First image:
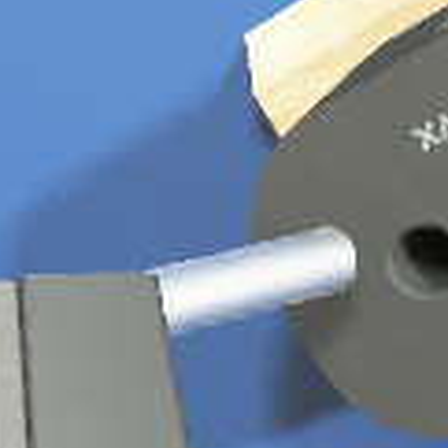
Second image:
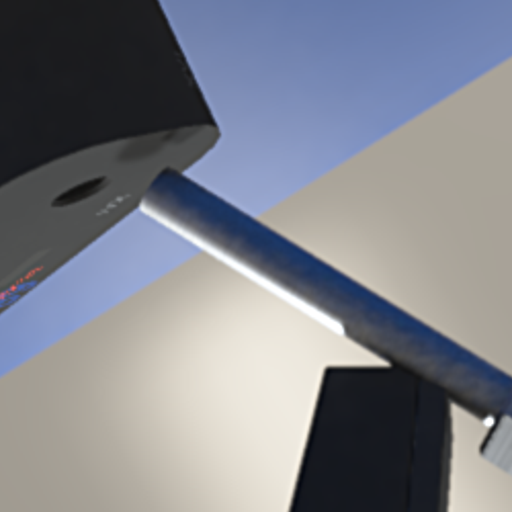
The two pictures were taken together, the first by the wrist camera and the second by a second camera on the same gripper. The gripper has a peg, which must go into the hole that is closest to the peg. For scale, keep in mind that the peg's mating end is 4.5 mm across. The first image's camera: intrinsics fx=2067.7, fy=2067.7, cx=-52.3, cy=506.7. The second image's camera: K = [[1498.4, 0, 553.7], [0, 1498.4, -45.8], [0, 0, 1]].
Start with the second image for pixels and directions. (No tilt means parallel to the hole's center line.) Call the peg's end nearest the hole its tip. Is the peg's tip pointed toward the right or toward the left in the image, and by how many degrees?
Toward the left, 31°
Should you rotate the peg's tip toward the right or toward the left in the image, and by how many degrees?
Toward the right, 31°
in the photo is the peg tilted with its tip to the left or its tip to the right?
left
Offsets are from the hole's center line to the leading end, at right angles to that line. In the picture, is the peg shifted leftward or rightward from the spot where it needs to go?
It's shifted rightward.
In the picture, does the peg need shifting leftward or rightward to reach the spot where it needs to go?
It needs shifting leftward.
